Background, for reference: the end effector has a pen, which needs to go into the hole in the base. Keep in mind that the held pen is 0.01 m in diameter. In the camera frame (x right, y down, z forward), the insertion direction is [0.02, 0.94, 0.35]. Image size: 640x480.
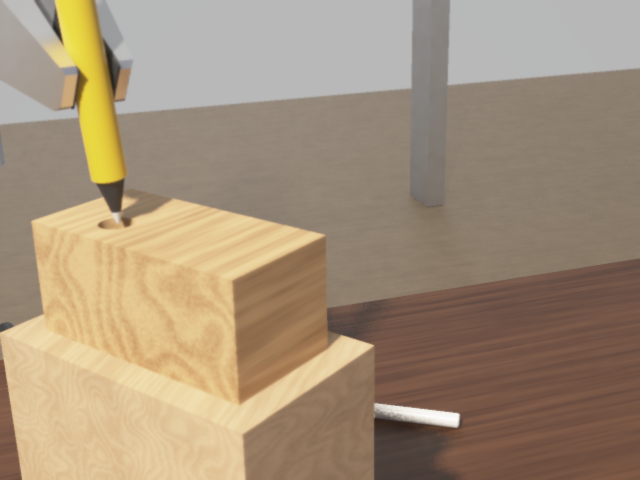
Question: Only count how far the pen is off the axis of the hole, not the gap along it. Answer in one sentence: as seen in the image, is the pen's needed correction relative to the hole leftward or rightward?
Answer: Its needed correction is leftward.

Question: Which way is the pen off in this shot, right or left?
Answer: It's off to the right.

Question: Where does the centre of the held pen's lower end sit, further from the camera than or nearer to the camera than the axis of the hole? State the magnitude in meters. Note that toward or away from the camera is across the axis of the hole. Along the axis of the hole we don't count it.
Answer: 0.000 m

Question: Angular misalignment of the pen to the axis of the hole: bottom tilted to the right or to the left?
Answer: right

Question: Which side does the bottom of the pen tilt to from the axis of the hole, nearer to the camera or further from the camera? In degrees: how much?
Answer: further, 2 degrees

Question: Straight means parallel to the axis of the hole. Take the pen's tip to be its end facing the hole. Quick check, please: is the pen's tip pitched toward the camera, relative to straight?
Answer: No
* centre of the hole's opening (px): (116, 223)
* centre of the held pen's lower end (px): (118, 222)
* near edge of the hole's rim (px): (116, 229)
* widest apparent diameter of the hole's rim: 37 px
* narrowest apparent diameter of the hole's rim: 12 px
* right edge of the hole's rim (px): (134, 221)
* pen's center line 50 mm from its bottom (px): (84, 47)
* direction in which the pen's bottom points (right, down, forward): [0.09, 0.91, 0.40]
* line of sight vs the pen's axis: 69 degrees
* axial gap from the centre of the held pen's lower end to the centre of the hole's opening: 0.000 m
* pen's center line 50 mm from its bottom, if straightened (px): (100, 45)
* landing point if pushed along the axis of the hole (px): (118, 223)
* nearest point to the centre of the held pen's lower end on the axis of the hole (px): (116, 222)
